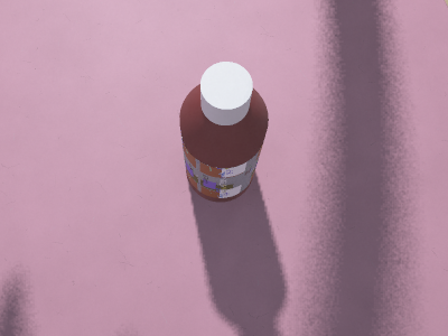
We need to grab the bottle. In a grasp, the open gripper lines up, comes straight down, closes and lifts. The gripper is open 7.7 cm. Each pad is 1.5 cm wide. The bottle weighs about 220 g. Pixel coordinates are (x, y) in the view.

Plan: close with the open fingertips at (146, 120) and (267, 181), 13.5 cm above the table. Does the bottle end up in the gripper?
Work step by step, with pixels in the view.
Way in: clear.
Between the pads: nothing. They close 0.8 cm to the side of it.
Answer: No
